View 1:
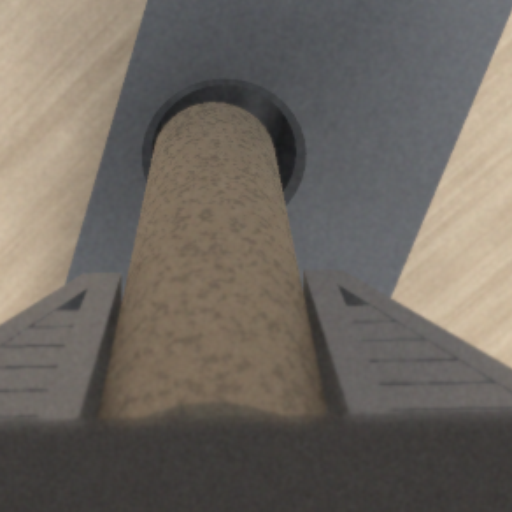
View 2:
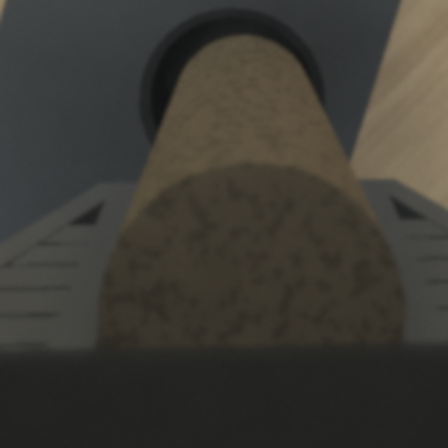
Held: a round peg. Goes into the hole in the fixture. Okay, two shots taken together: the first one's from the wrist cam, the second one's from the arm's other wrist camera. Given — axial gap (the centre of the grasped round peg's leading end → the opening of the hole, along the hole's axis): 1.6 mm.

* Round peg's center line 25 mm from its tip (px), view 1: [213, 228]
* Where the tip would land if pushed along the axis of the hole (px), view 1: [214, 156]
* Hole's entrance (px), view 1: [224, 157]
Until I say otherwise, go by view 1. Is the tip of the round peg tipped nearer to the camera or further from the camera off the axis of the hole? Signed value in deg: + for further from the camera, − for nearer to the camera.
-1
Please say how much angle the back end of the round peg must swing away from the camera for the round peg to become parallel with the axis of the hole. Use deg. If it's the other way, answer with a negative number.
-1
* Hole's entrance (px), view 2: [232, 100]
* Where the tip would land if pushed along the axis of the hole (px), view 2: [243, 101]
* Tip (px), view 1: [214, 160]
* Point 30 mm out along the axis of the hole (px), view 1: [228, 239]
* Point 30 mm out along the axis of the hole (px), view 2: [228, 152]
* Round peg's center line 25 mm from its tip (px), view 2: [245, 143]
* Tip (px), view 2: [243, 103]
